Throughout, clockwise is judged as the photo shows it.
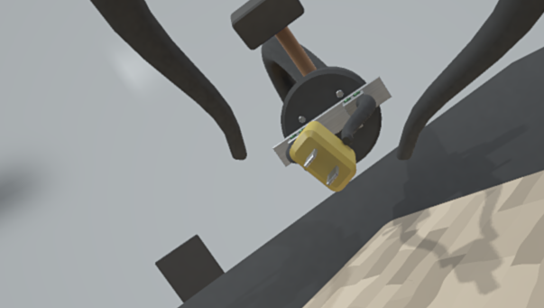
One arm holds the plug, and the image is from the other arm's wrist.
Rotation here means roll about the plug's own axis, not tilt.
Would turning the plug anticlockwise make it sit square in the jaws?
No
